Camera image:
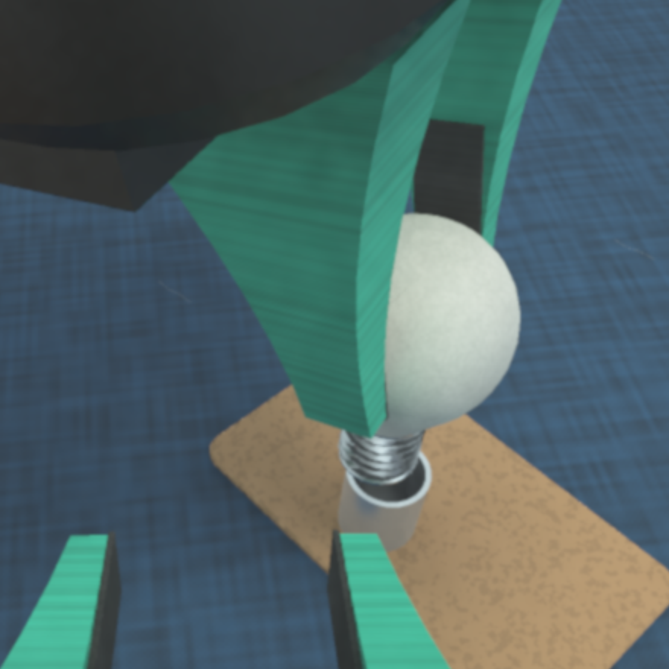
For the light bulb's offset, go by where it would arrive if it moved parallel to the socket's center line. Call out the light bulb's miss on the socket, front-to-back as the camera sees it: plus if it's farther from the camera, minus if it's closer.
-9.8 mm
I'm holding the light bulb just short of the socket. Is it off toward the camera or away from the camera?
It's off toward the camera.
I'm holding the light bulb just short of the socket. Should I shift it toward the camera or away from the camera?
I should shift it away from the camera.
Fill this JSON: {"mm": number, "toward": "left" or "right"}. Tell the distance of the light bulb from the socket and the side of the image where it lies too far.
{"mm": 3.4, "toward": "left"}
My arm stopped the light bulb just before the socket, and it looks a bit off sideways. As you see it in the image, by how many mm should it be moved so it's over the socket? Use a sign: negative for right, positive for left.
-3.4 mm
